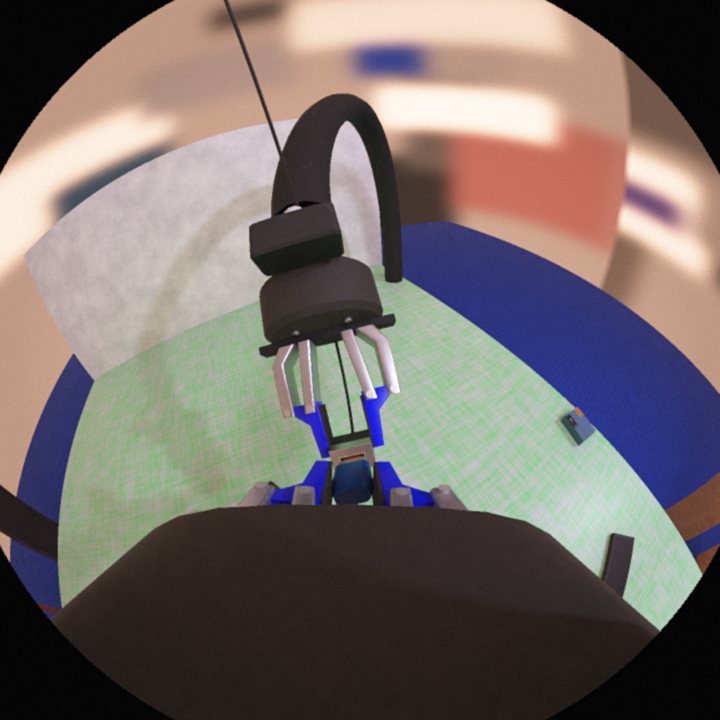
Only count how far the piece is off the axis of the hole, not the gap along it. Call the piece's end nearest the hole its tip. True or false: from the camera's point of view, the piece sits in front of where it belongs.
True
